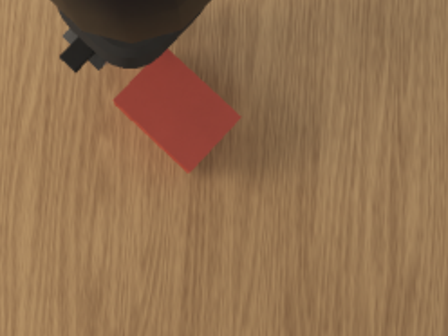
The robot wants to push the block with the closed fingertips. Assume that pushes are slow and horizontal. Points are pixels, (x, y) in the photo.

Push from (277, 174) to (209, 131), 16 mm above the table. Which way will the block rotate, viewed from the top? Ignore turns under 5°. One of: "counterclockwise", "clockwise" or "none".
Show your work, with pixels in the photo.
In the photo, it goes mostly left.
The center of mass is at (176, 110).
The push's line passes through the center of mass.
Pushing left, through the center of mass, slides it with almost no turn.
Answer: none
